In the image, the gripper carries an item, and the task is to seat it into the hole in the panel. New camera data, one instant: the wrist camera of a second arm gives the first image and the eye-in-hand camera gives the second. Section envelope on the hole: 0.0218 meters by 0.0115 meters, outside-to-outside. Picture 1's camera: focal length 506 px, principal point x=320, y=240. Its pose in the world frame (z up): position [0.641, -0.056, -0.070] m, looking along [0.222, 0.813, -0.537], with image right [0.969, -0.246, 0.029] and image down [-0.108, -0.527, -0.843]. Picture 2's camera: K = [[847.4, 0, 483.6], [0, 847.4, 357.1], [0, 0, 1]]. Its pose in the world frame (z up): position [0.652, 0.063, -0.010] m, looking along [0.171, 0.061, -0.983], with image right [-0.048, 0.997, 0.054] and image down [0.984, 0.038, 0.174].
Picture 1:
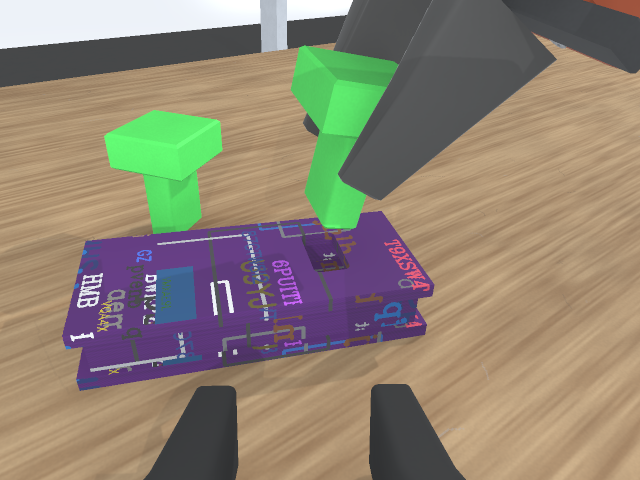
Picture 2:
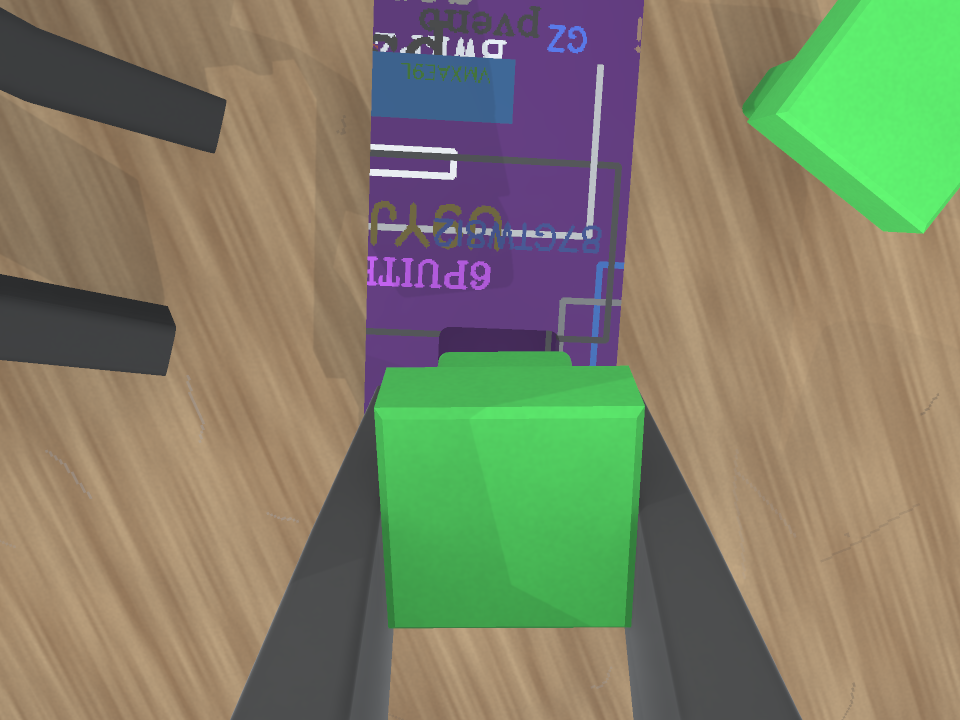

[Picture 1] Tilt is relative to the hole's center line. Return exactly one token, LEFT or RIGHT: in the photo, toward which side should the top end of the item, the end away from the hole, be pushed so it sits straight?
LEFT
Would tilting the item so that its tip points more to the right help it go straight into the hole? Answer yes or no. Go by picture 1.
yes
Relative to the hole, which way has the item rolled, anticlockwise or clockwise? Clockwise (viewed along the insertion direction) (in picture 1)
anticlockwise
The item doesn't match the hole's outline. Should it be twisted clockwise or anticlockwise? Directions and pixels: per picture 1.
clockwise
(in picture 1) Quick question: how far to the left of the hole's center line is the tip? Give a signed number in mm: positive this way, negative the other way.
-0.8
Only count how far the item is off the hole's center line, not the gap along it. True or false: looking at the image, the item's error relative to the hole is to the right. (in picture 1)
True
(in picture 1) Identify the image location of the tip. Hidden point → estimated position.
x=328, y=211
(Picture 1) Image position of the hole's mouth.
x=324, y=251
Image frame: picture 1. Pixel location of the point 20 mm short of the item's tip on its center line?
x=345, y=153
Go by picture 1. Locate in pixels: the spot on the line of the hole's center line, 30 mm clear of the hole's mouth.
x=327, y=165
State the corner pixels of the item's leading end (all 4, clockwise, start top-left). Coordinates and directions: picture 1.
x=306, y=195, x=331, y=196, x=351, y=229, x=324, y=228
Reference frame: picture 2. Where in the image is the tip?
x=504, y=380
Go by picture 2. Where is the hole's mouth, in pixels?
x=498, y=360
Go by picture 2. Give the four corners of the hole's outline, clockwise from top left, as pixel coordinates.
x=439, y=326, x=560, y=331, x=556, y=393, x=436, y=388
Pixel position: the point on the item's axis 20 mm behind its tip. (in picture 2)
x=506, y=434
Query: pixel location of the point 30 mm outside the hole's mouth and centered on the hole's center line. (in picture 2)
x=512, y=396
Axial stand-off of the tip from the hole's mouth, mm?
14.5 mm
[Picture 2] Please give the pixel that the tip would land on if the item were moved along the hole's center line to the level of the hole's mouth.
x=498, y=364
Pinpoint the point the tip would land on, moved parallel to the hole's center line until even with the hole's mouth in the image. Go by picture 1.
x=326, y=250
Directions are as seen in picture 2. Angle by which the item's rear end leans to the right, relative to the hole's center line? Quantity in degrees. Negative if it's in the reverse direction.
-3.6
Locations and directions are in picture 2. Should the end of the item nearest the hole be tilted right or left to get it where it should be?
left
